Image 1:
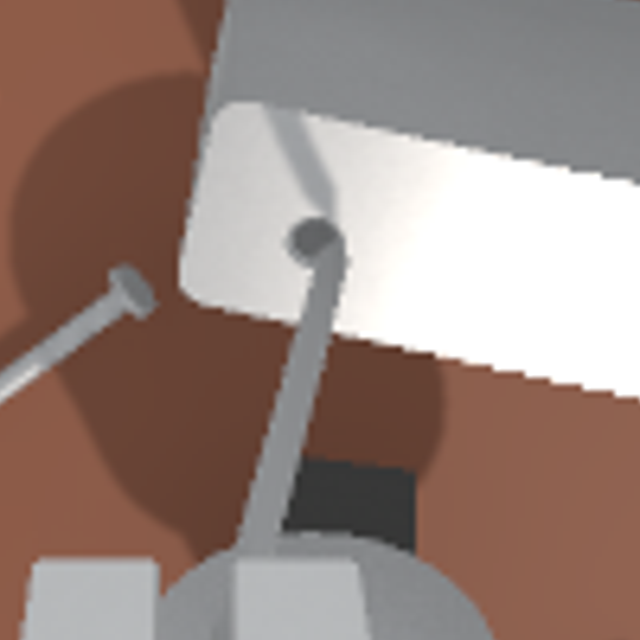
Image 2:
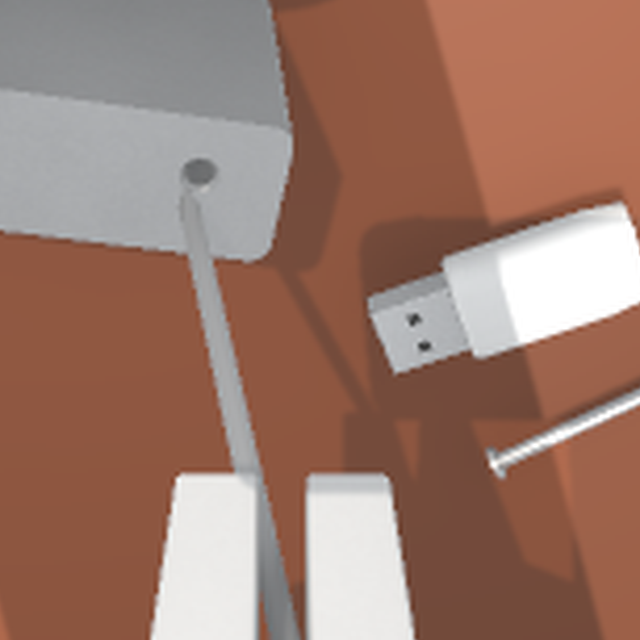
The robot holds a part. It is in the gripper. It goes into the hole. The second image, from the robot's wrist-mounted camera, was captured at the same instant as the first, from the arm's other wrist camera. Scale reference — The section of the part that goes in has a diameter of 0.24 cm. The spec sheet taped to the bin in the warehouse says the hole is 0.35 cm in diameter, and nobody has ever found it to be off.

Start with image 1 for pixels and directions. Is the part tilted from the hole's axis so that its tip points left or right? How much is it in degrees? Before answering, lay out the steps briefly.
Tip at (338, 239)
30 mm back along its center line: (284, 440)
If it were straight, that would be at (325, 461)
The difference has a component of 42.2 px left
At about 15.16 px/mm, that's 42.2 / 15.16 = 2.8 mm
Its tail end leans asin(2.8 / 30) = 5° that way, so its tip points right
So: Right, 5°
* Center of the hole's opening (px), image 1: (315, 243)
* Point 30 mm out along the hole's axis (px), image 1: (298, 464)
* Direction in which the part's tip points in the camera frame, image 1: [0.17, -0.49, 0.86]
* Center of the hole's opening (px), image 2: (200, 175)
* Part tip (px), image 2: (184, 188)
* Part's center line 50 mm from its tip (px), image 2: (254, 500)
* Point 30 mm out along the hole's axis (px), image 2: (212, 333)
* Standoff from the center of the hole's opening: 1.0 mm
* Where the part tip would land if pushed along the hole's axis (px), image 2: (184, 183)
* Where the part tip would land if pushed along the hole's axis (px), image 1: (338, 233)
